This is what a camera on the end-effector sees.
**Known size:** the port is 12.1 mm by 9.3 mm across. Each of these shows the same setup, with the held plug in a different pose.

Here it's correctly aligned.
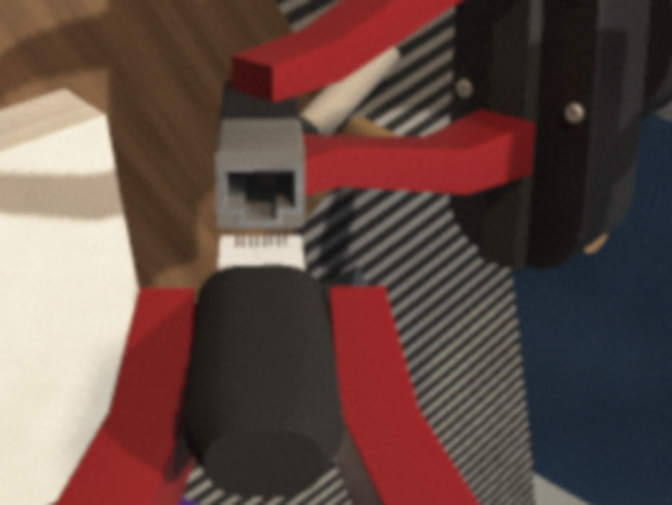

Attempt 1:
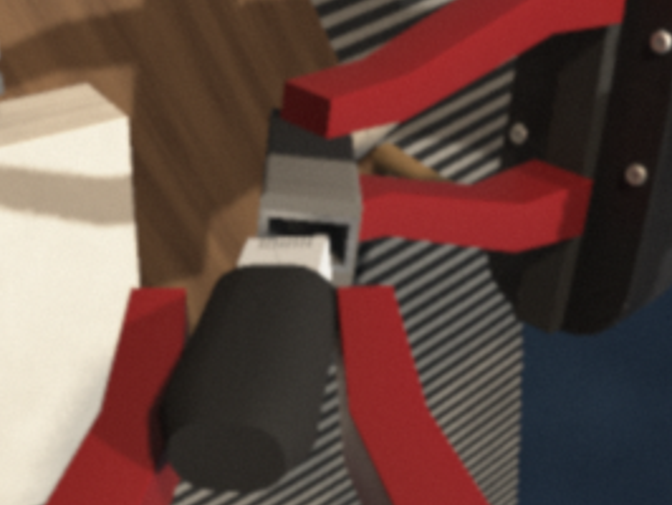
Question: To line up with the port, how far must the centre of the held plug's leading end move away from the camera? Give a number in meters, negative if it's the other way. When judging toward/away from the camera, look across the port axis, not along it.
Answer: -0.0012
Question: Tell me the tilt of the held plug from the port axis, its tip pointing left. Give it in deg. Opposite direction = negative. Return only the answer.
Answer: -7
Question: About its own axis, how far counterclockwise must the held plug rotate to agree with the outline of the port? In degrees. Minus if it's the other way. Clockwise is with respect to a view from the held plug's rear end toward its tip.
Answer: -12
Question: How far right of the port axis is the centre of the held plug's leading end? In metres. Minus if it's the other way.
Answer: -0.0025
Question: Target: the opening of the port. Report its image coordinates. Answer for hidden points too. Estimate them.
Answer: (306, 241)

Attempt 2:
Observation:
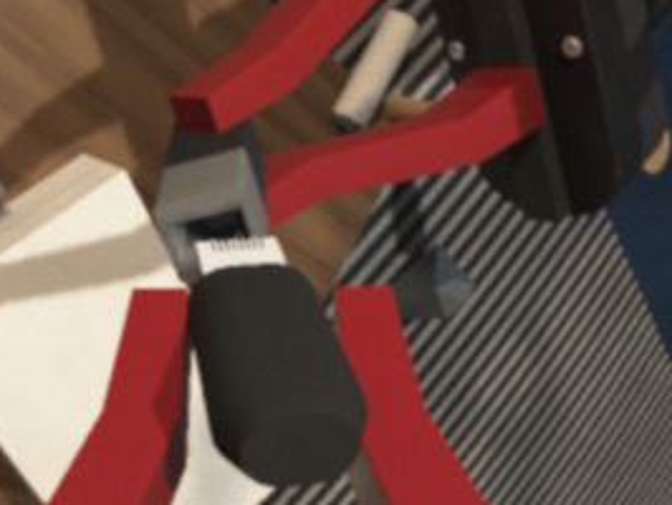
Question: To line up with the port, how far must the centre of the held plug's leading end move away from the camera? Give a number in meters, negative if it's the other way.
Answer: +0.0018
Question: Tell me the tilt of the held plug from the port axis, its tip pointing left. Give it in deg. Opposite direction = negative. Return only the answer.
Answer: +8
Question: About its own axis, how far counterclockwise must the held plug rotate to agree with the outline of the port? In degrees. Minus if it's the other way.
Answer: +16
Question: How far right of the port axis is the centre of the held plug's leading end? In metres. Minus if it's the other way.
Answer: +0.0040
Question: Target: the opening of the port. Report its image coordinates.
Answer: (211, 235)

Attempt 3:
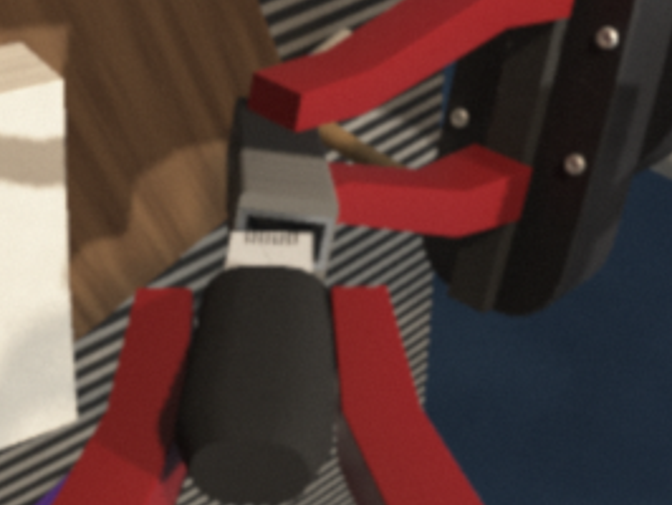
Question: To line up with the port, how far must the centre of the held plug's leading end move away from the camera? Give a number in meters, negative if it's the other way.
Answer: +0.0014
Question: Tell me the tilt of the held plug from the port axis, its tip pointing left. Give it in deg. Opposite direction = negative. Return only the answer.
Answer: -6
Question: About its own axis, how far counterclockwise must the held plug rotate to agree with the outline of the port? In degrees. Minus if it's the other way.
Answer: -9
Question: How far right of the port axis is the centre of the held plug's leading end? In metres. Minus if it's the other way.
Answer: -0.0018
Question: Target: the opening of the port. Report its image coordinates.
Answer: (283, 239)

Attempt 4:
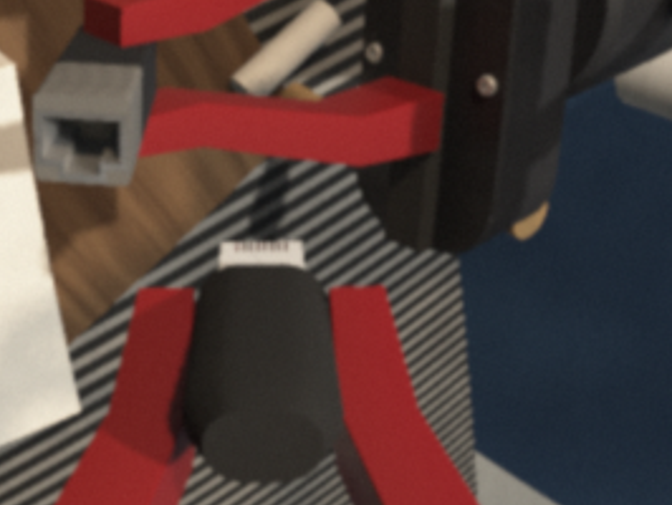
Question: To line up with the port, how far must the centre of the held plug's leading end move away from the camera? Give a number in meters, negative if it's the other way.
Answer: -0.0090
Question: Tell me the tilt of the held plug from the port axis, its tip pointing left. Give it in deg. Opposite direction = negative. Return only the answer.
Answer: -1
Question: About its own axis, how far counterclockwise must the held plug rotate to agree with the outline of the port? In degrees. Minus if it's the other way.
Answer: -3
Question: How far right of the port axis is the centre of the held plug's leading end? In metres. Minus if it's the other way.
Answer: +0.0299
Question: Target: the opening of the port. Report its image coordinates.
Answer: (81, 140)

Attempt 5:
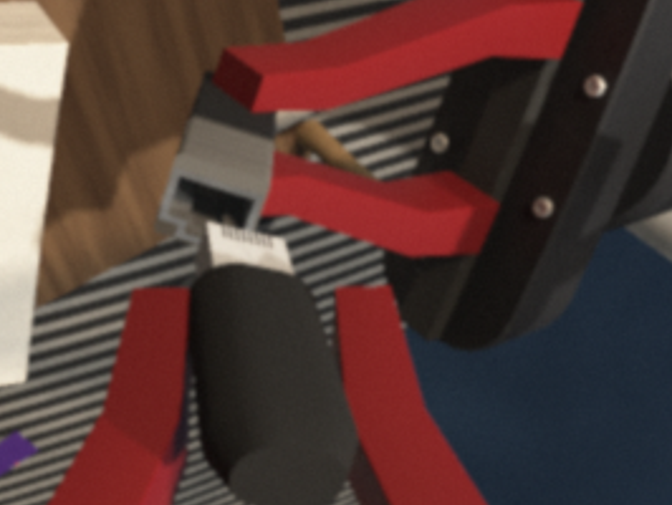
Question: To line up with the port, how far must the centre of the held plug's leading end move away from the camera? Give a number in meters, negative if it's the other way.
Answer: -0.0013
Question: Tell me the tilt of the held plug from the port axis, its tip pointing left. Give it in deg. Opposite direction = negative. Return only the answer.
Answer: +10
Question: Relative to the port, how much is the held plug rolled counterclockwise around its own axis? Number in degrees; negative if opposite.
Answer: 0
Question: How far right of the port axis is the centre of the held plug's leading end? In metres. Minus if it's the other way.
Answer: +0.0052
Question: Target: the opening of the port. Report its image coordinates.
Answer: (210, 207)

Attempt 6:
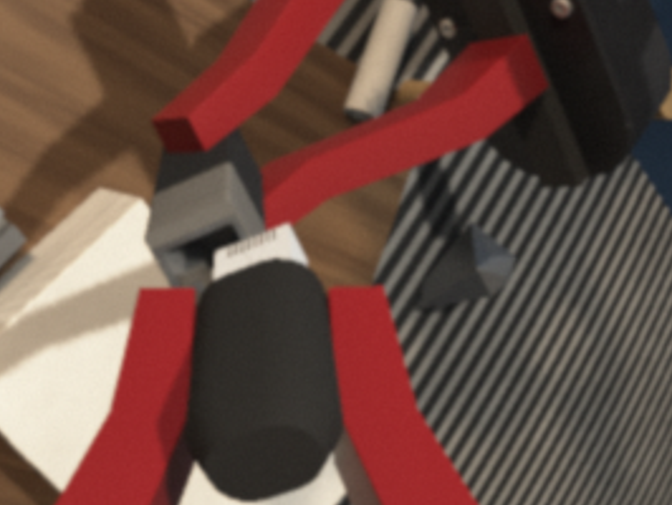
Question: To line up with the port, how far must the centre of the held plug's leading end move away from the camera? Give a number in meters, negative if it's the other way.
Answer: +0.0036
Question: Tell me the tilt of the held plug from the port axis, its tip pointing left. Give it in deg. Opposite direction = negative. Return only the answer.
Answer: -1
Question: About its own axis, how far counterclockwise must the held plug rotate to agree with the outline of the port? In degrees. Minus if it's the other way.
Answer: +2
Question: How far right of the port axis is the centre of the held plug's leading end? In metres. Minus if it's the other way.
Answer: +0.0082
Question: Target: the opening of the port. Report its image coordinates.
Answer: (206, 256)

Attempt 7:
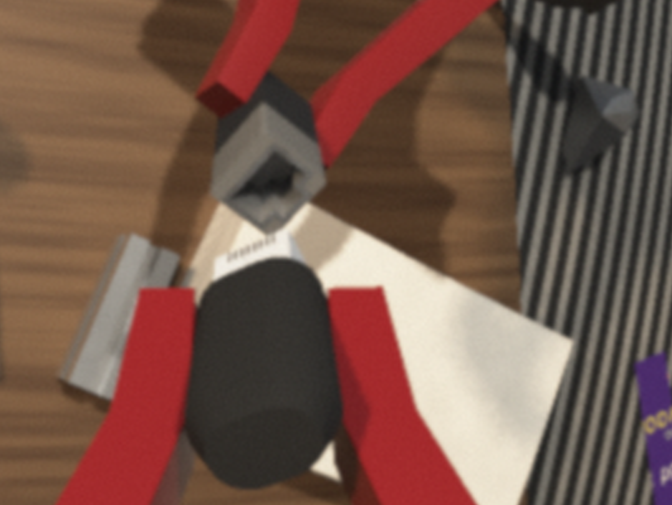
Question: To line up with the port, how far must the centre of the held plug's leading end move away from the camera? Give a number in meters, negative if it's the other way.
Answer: -0.0003
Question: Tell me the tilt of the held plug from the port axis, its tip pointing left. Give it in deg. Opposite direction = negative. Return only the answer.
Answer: 0
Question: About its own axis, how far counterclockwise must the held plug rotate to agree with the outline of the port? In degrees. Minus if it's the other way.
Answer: +25
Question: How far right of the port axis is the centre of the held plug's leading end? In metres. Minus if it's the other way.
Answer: -0.0014
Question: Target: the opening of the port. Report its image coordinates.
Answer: (267, 187)
